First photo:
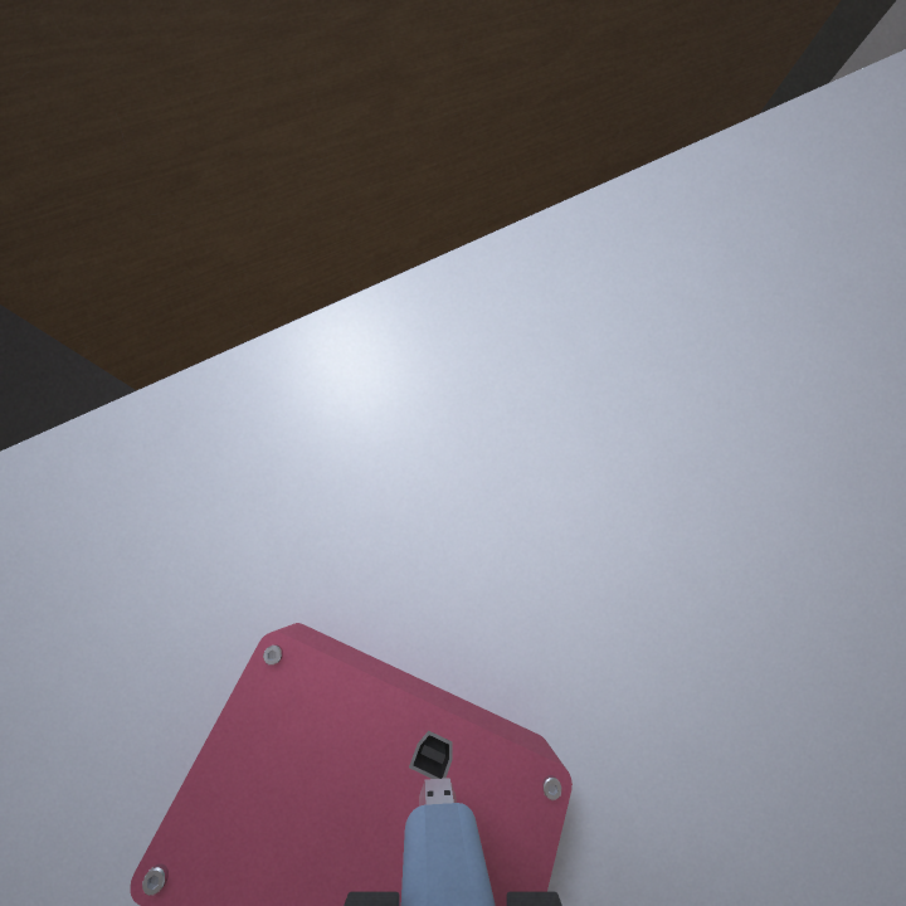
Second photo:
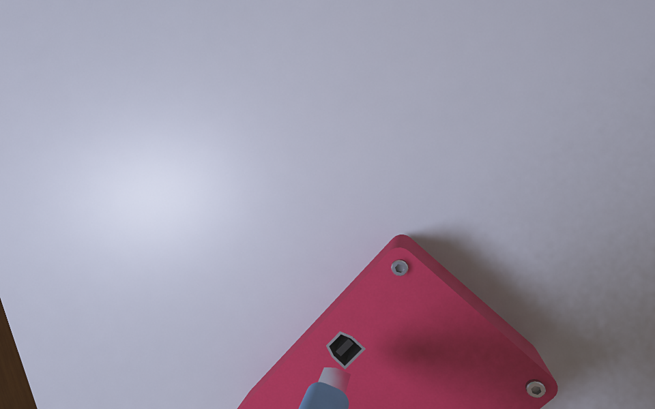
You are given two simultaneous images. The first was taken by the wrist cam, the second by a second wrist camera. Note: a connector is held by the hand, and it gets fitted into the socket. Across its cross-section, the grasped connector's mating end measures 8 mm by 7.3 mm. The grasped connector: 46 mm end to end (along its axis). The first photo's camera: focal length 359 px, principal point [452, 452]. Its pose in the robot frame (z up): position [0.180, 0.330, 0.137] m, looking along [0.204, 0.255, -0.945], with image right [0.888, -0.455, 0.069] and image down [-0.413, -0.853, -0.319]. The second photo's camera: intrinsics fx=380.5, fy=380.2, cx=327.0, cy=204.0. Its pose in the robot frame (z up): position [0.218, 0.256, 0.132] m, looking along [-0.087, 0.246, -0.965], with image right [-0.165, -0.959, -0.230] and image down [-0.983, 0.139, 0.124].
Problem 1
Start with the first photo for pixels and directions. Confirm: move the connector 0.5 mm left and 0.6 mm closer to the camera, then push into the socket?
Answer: Not yet. Turn the connector 23.1° clockwise, as seen from its tail end. Then make that move, and push it straight in.
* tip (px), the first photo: [437, 798]
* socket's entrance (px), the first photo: [433, 755]
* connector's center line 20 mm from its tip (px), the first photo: [443, 870]
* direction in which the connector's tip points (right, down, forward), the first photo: [-0.09, 0.31, 0.95]
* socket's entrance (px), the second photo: [344, 348]
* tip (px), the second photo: [333, 381]
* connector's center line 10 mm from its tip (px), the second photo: [325, 403]
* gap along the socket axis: 18.4 mm
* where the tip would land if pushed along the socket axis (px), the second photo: [346, 347]
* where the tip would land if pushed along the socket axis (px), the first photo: [435, 758]
